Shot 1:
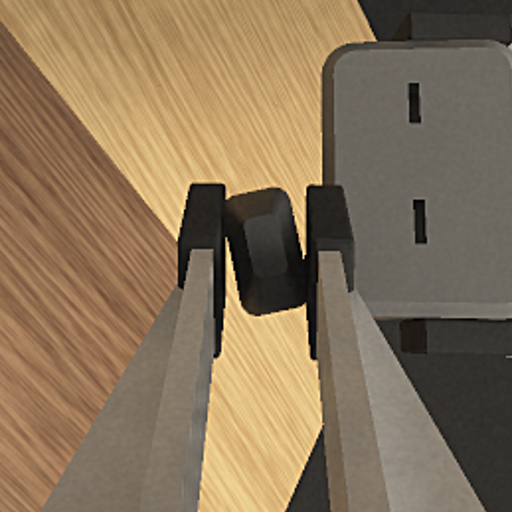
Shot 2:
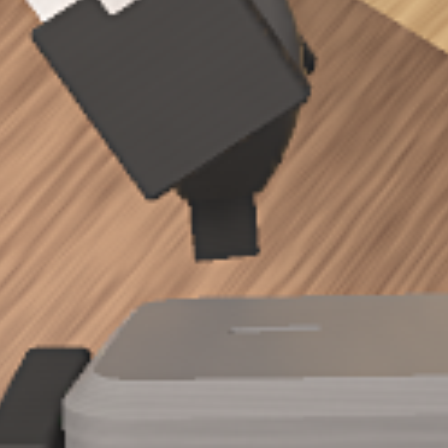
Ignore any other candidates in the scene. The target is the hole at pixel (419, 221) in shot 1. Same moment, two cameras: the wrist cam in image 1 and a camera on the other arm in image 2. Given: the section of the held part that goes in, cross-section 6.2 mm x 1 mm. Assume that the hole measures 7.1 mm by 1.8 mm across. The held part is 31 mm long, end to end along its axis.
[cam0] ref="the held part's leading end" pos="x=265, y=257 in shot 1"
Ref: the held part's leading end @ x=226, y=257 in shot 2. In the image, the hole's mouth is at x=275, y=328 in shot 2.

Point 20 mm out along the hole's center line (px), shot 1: x=429, y=202
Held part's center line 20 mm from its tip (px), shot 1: x=265, y=250
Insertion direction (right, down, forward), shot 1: [0.14, 0.32, 0.94]
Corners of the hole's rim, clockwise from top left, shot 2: x=232, y=327, x=319, y=325, x=319, y=330, x=230, y=332
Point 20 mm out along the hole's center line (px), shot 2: x=269, y=83
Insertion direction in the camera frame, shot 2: [0.02, 1.00, 0.08]
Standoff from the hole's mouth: 1.6 mm
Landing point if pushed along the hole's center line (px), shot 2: x=227, y=274
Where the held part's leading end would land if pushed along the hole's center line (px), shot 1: x=266, y=257

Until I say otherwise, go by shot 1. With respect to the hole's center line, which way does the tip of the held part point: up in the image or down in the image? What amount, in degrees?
3 deg up

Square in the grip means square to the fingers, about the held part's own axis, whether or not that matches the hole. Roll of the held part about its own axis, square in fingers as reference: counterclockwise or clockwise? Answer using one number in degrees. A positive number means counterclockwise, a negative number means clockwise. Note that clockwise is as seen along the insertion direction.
13

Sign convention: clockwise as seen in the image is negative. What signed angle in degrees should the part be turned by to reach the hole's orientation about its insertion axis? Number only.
-13

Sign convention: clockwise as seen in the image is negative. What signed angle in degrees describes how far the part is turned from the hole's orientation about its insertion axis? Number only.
13

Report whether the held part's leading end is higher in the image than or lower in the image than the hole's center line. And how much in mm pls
5.4 mm lower

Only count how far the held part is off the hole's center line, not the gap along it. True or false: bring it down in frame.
False

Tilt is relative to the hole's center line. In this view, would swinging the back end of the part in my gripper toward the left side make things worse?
No

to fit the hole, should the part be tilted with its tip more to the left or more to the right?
right

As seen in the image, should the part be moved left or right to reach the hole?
Right

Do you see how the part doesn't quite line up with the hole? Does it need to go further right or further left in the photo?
It needs to go further right.
